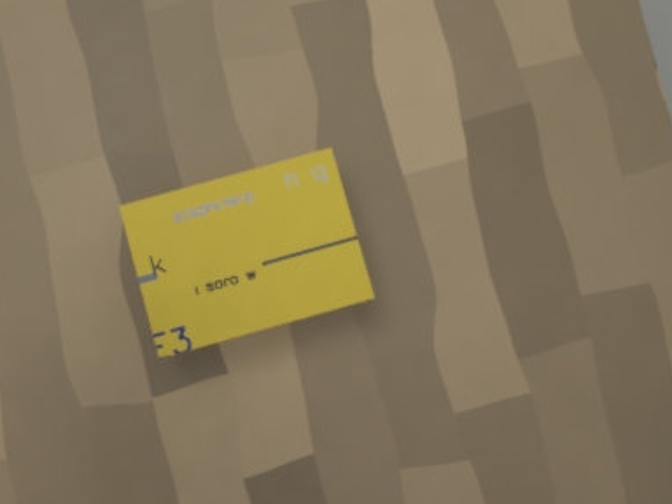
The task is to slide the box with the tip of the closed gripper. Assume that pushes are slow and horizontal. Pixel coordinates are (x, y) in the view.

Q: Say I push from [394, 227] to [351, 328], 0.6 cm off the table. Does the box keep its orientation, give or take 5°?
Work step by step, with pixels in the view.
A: In the view, it goes mostly down.
The center of mass is at [248, 255].
The push's line passes right of the center of mass.
Pushing down, right of the center of mass, turns it clockwise.
Answer: No.
